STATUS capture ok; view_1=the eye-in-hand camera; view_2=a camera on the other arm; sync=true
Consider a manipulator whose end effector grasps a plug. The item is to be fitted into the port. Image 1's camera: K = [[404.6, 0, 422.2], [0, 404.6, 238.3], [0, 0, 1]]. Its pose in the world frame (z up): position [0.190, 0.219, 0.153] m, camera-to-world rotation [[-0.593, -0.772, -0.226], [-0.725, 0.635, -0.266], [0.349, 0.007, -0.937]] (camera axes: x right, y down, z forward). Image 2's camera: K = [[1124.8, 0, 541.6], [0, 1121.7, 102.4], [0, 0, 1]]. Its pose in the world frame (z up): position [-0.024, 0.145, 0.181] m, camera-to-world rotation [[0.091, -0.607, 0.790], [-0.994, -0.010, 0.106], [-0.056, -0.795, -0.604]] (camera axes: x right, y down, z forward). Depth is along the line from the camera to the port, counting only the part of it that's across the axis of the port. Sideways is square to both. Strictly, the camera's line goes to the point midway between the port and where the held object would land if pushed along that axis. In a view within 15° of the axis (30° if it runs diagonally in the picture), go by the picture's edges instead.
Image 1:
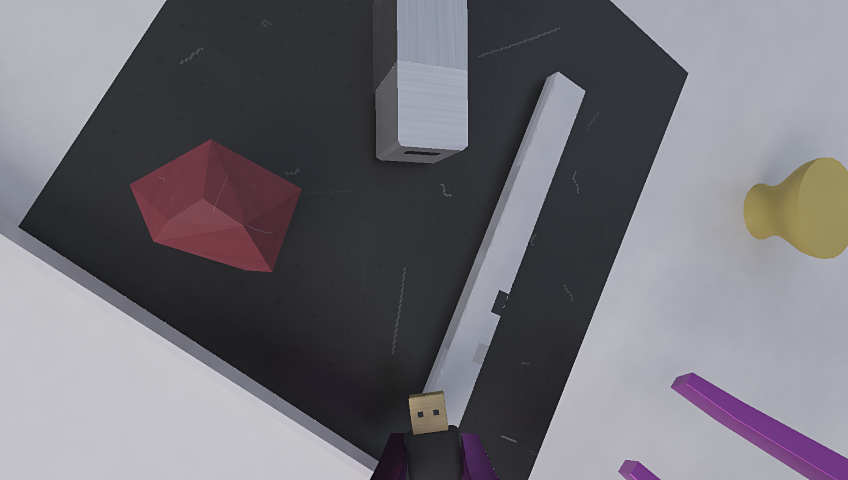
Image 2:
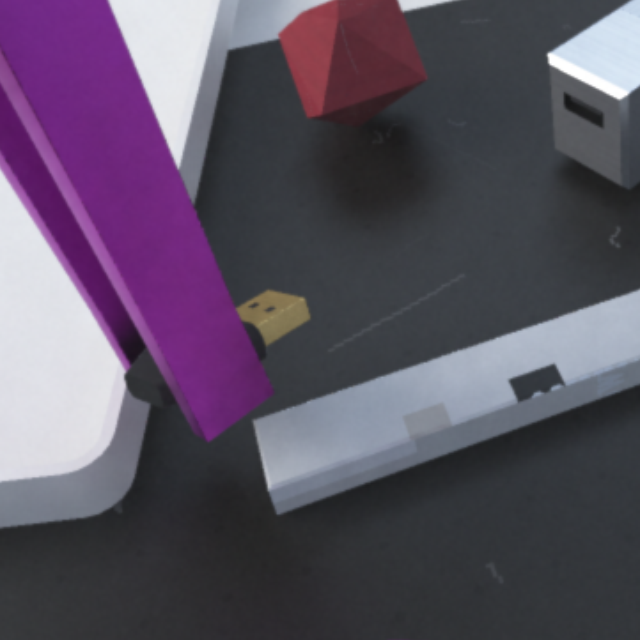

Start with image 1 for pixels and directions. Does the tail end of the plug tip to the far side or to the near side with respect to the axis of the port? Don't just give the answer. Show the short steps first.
If it were straight, the plug would be seen about 112° from end-on
It's seen about 103° from end-on
Its tail end leans 112 - 103 = 9° to the near side, so its tip points to the far side
So: near side
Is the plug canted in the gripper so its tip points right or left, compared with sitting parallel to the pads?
left
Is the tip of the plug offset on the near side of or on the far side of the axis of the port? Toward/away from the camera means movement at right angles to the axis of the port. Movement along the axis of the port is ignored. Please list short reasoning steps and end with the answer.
Image 1: tip at (426, 394), port at (422, 153)
Image 2: tip at (289, 303), port at (583, 110)
Let g be the gap along the axis, d the offset away from image 1's camera, and s the offset to the right in image 1
s ≈ 0.8 mm
In image 1 it looks 80.5 mm out along the axis: 0.98 g + 0.2 d = 80.5
In image 2 it looks -1.7 mm across the axis (down is positive): 0.89 d + 0.46 s = -1.7
Solving: g = 82.6 mm, d = -2.3 mm
So: near side
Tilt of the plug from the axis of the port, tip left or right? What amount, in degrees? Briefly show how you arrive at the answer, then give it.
Tip at (426, 394)
20 mm back along its center line: (434, 455)
If it were straight, that would be at (426, 452)
The difference has a component of 7.7 px right
At about 2.95 px/mm, that's 7.7 / 2.95 = 2.6 mm
Its tail end leans asin(2.6 / 20) = 7° that way, so its tip points left
So: 7 deg left
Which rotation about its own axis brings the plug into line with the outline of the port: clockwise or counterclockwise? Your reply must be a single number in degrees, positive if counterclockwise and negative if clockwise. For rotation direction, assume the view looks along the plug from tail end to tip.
-22
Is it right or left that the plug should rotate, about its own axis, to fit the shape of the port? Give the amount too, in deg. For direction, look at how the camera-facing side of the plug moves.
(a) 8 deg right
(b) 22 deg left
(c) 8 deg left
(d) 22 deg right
d
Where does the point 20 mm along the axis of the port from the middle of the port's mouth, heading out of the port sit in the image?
(422, 211)
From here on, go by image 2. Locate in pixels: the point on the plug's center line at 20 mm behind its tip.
(200, 356)
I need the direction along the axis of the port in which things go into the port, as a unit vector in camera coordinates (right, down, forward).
[0.69, -0.47, 0.55]
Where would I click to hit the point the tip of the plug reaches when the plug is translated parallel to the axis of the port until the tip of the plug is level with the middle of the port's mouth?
(582, 101)
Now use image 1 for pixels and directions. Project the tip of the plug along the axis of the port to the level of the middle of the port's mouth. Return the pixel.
(424, 151)
